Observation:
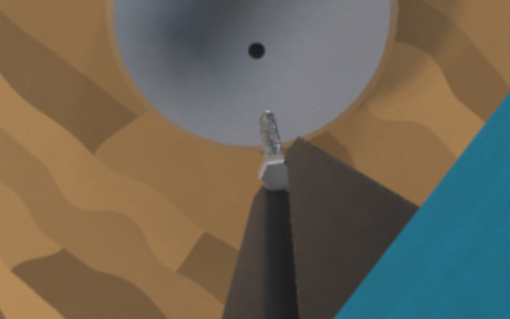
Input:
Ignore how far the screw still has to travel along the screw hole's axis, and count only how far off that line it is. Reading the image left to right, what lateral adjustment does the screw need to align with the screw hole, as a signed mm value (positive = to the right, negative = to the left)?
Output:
-0.6 mm
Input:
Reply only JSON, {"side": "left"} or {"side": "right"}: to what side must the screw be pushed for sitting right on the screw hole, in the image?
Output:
{"side": "left"}
